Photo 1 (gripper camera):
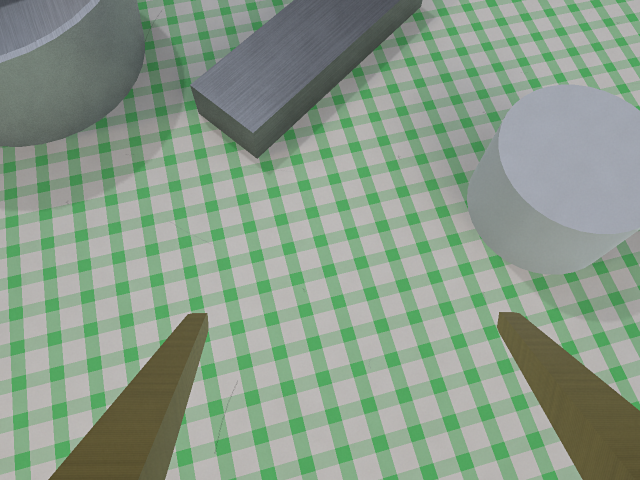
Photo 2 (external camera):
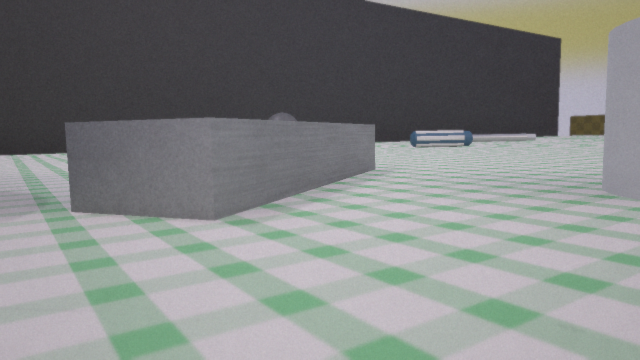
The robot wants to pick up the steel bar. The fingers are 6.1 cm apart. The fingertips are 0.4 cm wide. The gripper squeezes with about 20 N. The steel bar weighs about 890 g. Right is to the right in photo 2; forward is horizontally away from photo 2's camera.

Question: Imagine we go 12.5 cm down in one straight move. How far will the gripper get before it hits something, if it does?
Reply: About 10.9 cm
